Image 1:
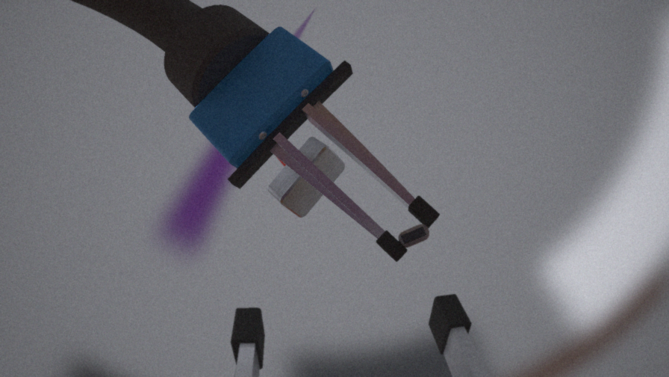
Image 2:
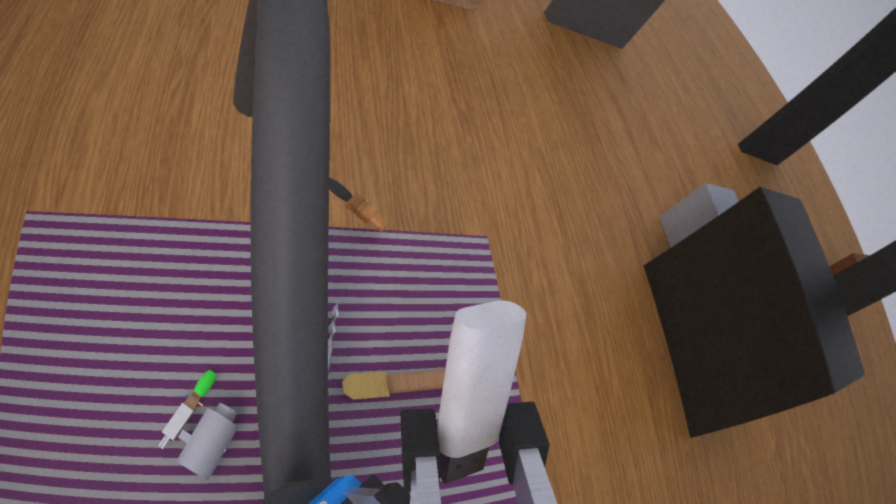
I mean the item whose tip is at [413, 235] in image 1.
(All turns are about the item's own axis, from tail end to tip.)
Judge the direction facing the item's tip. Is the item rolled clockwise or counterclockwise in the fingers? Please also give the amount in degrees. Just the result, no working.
Clockwise, 25°
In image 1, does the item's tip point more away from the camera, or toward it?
Toward
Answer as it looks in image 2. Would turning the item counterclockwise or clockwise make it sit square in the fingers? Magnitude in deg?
Clockwise, 25°
